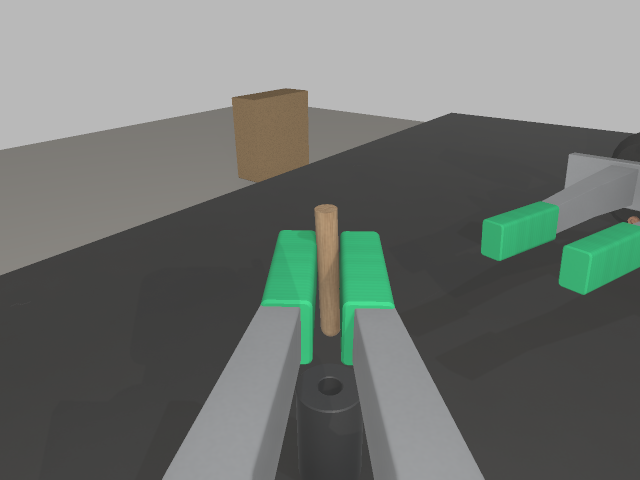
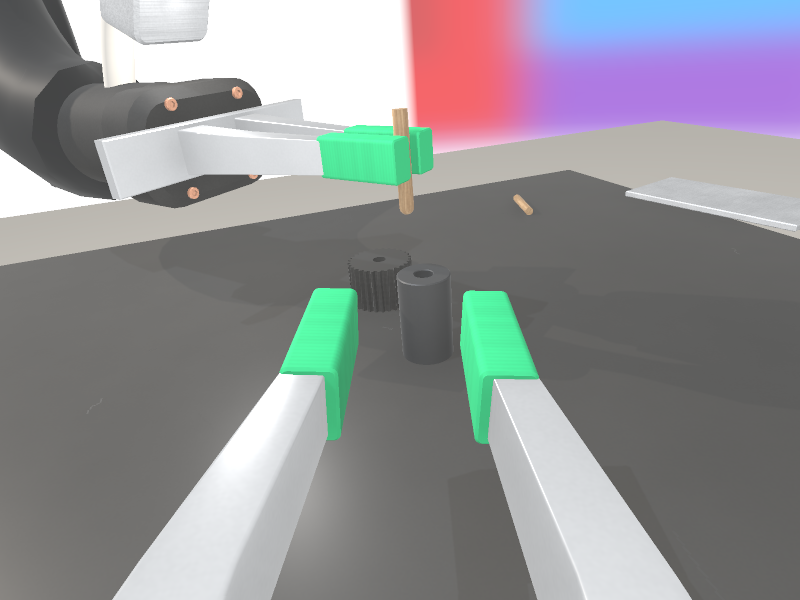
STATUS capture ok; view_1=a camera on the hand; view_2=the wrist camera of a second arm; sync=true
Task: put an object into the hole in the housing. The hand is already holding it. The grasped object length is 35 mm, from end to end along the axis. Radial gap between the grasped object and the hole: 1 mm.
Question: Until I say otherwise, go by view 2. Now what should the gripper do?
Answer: Swing the object's upper end 3° nearer to the camera, pivoting on its leading end. Shift the object 4.5 mm to the right and 2.6 mm nearer to the camera. Then push it straight in.
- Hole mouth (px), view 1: [330, 385]
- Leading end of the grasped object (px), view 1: [331, 334]
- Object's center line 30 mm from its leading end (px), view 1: [326, 230]
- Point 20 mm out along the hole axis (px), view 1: [330, 329]
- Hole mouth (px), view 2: [423, 273]
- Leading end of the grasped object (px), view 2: [407, 214]
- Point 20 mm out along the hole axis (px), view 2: [420, 221]
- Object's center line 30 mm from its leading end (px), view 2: [400, 125]
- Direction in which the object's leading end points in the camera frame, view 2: [0.08, 0.91, 0.40]
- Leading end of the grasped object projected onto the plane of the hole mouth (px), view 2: [411, 271]
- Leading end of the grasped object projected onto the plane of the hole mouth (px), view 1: [330, 398]
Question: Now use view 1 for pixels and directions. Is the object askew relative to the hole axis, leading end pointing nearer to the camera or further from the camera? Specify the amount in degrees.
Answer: Further, 2°
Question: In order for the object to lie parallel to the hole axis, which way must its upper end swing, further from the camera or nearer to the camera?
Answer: Further
